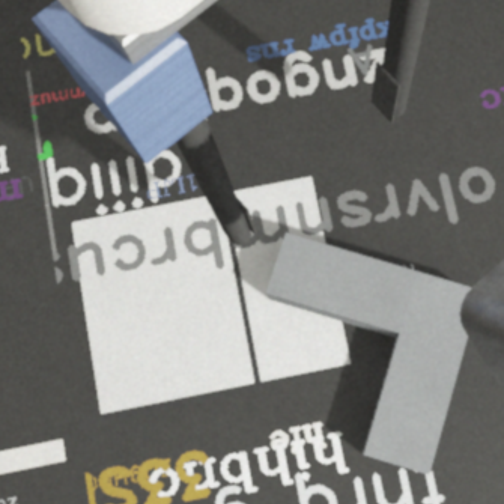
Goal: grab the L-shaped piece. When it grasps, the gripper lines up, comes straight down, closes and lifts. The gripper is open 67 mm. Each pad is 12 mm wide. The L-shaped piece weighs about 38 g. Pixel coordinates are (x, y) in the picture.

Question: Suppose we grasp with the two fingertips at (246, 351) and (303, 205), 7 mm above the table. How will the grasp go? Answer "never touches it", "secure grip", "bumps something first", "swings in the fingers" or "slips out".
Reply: secure grip
